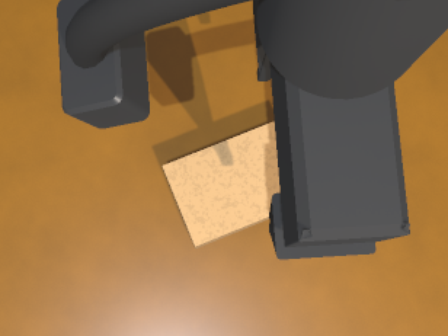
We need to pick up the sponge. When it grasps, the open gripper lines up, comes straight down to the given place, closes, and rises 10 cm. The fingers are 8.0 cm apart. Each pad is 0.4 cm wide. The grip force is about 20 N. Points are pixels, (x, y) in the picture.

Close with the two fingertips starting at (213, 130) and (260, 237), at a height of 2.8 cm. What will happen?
The fingers miss it, and close on air.
